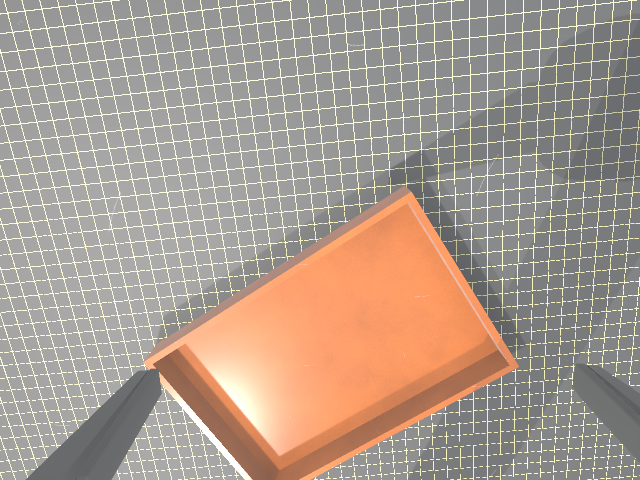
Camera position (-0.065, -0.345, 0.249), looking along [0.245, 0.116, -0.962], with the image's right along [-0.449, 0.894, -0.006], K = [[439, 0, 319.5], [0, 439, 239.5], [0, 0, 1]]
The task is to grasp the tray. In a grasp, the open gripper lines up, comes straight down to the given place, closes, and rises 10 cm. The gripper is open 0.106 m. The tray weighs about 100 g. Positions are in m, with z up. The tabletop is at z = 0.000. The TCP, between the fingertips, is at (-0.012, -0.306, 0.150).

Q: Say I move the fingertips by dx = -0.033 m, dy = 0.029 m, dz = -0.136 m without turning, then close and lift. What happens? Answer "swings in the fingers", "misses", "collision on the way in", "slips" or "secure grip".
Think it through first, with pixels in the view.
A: Open fingertips: (320, 210) and (515, 207)
Their height above the table: 0.014 m
Way in: clear.
The fingers overlap it by 0.007 m from their tips.
They meet a corner or a slope.
That's too steep for friction to hold.
Answer: slips

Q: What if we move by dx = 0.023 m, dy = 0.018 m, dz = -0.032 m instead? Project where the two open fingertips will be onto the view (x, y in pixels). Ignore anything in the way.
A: (218, 400) and (525, 396)

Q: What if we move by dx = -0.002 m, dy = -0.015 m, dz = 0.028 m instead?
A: (39, 426) and (595, 420)

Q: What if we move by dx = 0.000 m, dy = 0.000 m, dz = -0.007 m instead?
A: (169, 366) and (559, 361)

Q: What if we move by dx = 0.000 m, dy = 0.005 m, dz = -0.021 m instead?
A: (202, 347) and (548, 342)

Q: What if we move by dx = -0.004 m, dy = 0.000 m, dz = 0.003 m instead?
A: (161, 375) and (588, 370)

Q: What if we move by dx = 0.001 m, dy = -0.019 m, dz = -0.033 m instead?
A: (141, 300) and (467, 296)

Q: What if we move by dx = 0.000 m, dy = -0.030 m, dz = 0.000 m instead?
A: (47, 332) and (471, 326)

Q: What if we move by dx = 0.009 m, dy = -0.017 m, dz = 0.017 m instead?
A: (47, 425) and (529, 420)
